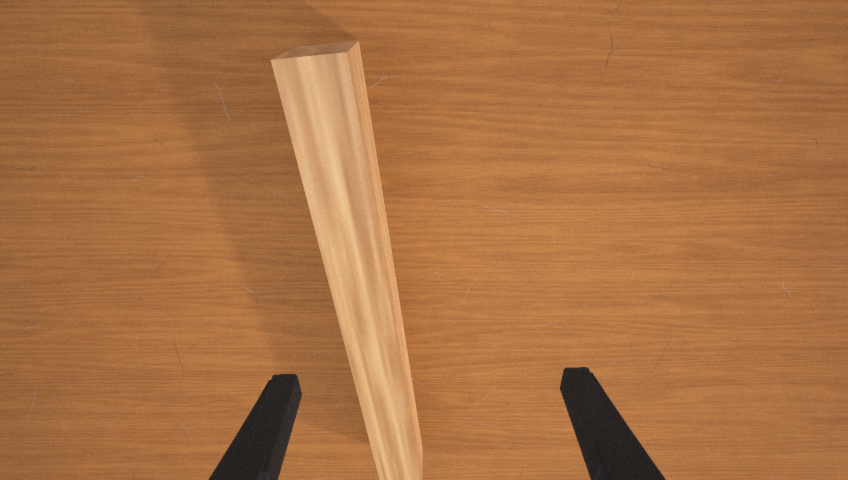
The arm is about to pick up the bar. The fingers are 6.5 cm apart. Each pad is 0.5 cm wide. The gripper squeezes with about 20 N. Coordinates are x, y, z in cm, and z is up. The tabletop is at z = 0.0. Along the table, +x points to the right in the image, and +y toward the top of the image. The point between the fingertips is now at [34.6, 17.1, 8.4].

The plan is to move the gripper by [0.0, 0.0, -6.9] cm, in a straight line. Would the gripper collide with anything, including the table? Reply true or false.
true

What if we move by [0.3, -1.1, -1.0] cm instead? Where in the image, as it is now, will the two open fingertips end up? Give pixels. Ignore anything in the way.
[326, 384] and [556, 378]
